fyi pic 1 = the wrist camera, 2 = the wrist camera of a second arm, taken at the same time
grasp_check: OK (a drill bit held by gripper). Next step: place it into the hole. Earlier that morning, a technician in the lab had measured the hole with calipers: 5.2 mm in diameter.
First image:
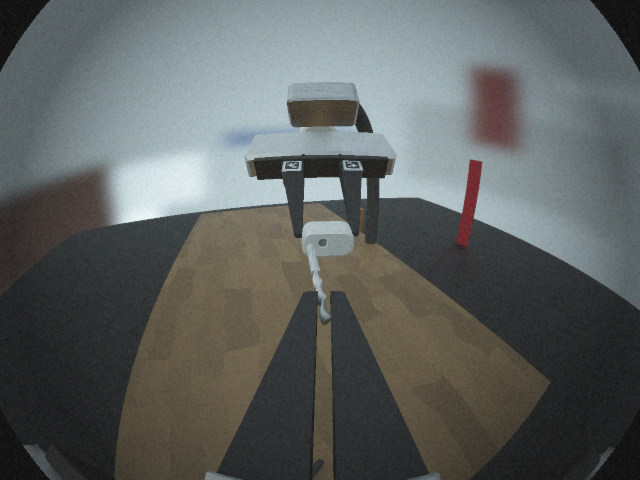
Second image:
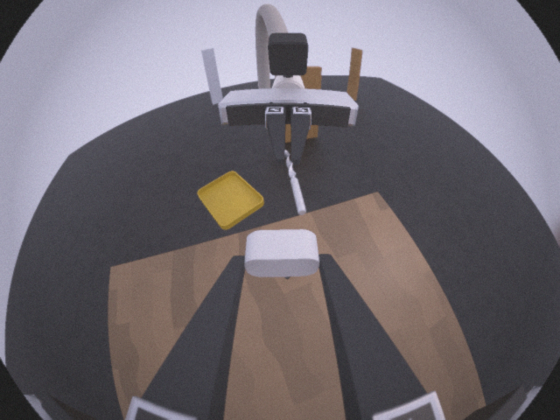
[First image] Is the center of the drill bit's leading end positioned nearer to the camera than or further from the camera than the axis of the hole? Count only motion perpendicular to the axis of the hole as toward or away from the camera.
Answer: Nearer
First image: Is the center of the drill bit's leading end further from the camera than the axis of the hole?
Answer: No
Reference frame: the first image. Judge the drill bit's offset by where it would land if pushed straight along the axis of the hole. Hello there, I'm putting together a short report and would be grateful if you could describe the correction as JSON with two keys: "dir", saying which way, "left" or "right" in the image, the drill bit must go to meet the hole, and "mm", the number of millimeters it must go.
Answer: {"dir": "right", "mm": 8}
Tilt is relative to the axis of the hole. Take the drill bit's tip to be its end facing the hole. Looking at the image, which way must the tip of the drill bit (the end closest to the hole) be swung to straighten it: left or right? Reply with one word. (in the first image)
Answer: right
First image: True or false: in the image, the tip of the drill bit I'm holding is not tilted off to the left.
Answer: False
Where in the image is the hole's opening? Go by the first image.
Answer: [323, 243]
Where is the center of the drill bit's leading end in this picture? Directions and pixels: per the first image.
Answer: [310, 246]
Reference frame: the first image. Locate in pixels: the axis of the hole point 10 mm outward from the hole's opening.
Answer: [323, 251]
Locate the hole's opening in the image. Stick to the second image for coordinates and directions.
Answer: [287, 237]
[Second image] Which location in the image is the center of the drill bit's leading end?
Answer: [302, 212]
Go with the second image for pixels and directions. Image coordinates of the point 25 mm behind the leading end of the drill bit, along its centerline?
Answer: [294, 180]
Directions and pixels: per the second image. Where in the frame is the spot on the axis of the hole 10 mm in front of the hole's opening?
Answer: [287, 220]
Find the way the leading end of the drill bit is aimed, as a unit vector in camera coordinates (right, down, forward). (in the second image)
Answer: [0.12, 0.75, -0.66]
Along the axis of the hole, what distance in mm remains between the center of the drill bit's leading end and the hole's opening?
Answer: 12 mm
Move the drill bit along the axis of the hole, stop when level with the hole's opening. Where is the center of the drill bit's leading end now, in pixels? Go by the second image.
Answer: [304, 232]
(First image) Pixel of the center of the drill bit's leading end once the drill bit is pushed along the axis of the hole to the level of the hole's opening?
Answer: [310, 237]
